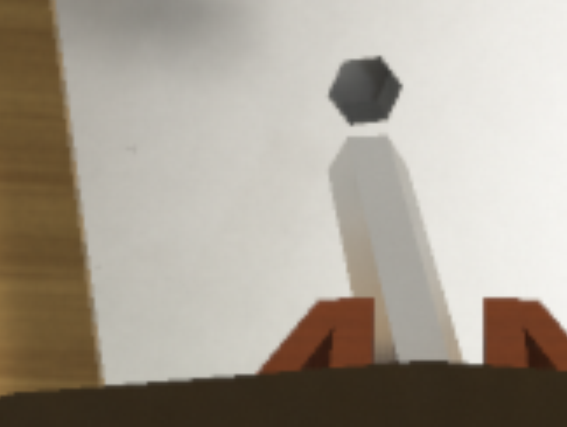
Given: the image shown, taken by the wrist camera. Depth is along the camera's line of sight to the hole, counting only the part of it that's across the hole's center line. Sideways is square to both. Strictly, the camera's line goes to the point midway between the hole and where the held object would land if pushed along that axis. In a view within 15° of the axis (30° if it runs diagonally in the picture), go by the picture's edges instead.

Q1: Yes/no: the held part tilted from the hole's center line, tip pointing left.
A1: No

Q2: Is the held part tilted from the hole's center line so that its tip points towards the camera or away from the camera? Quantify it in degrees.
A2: 6° towards

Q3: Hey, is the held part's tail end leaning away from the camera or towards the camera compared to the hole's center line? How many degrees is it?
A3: 6° away

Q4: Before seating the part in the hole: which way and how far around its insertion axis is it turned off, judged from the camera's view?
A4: clockwise 5°

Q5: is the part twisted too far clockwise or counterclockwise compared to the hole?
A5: clockwise

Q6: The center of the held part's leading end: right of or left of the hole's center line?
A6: Left

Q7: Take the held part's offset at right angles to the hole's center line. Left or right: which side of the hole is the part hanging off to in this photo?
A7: left

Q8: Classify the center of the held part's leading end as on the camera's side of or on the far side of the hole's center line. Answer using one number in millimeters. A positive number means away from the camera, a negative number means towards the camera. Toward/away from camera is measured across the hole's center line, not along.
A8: 0

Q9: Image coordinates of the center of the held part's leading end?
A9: (367, 166)

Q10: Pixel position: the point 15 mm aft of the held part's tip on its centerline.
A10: (392, 269)

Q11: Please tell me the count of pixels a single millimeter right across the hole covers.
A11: 14.0

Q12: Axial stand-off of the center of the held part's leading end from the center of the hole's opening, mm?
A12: 16 mm

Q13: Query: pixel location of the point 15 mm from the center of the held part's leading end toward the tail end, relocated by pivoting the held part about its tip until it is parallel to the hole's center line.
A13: (396, 238)

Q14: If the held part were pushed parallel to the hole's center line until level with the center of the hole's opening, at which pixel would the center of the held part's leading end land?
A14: (341, 105)

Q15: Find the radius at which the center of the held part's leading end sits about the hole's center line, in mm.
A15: 2
